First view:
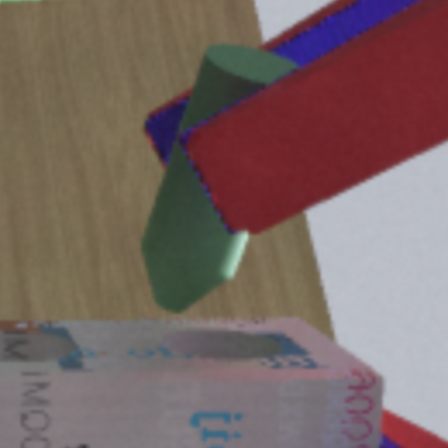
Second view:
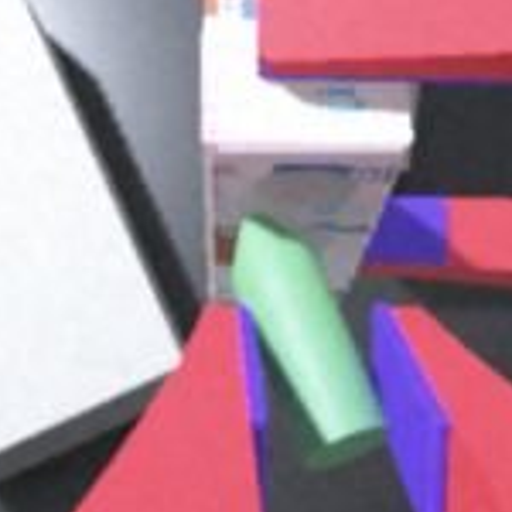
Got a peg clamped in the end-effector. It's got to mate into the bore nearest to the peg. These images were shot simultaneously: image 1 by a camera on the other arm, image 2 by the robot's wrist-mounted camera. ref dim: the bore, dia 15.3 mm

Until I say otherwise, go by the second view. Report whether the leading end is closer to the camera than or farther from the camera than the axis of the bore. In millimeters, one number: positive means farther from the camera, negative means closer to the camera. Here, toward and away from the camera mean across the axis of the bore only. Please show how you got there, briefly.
The second view: leading end at (254, 222), bore at (305, 187)
The first view: leading end at (170, 303), bore at (219, 343)
Let g be the gap along the axis, d the offset away from the second view's camera, and s the offset to the right in the second view
s ≈ -7.3 mm
In the second view it looks 4.9 mm out along the axis: 0.95 g + 0.31 d + 0.01 s = 4.9
In the first view it looks -6.6 mm across the axis (right is positive): -0.94 d + 0.34 s = -6.6
Solving: g = 3.8 mm, d = 4.4 mm
=> 4.4

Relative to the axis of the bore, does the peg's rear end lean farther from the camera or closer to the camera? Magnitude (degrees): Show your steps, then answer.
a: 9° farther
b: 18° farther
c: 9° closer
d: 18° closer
If it were straight, the peg would be seen about 73° from end-on
It's seen about 64° from end-on
Its rear end leans 73 - 64 = 9° closer to the camera, so its leading end points farther from the camera
=> c

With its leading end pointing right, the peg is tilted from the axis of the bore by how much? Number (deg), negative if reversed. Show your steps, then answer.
Leading end at (254, 222)
30 mm back along its center line: (333, 412)
If it were straight, that would be at (256, 433)
The difference has a component of 77.4 px right
At about 7.49 px/mm, that's 77.4 / 7.49 = 10.3 mm
Its rear end leans asin(10.3 / 30) = 20° that way, so its leading end points left
=> -20

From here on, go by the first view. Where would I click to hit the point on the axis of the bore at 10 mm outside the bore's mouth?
(222, 268)

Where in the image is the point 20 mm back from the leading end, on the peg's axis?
(217, 174)

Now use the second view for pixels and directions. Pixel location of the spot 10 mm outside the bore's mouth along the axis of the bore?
(306, 256)

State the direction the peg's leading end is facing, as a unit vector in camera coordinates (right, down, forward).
[-0.31, -0.80, 0.51]

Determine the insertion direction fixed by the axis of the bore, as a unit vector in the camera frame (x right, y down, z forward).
[0.02, -0.94, 0.35]

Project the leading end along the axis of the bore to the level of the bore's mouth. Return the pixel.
(254, 197)

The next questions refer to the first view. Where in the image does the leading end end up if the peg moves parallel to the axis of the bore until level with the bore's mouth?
(169, 330)

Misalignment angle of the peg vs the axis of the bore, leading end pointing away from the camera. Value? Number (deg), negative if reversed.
17

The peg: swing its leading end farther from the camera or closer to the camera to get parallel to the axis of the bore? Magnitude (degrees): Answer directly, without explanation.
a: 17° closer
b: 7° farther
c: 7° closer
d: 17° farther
a
